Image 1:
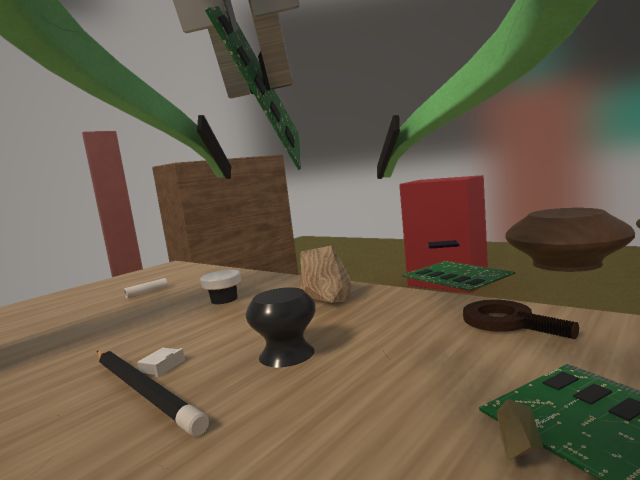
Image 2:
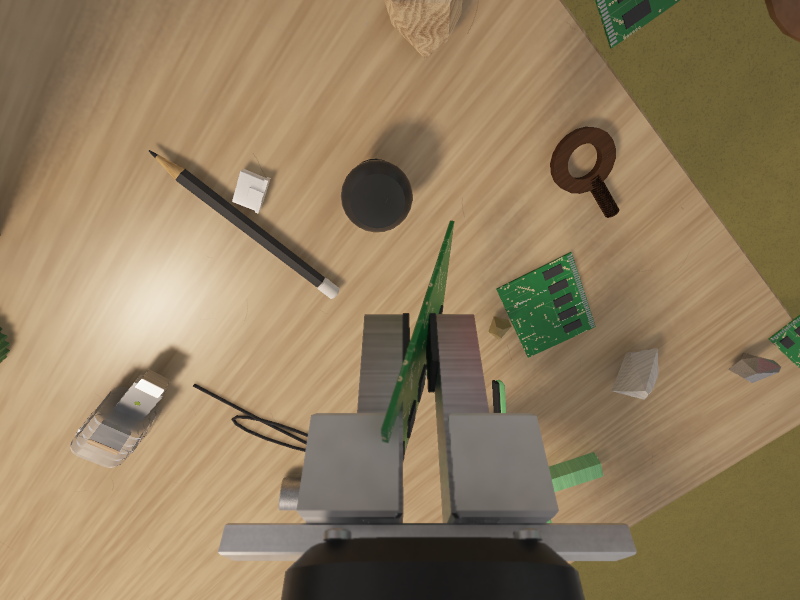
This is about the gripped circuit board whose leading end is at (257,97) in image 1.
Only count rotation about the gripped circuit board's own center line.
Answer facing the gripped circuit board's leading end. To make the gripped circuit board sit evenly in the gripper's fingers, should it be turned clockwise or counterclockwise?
clockwise
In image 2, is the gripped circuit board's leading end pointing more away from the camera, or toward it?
away
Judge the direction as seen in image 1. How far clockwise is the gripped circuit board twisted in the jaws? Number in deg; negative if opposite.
-16
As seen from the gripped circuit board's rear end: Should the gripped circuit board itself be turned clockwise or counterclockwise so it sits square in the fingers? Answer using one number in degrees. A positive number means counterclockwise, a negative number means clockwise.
16
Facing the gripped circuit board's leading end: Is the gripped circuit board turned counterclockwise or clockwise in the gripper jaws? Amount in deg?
counterclockwise, 16°
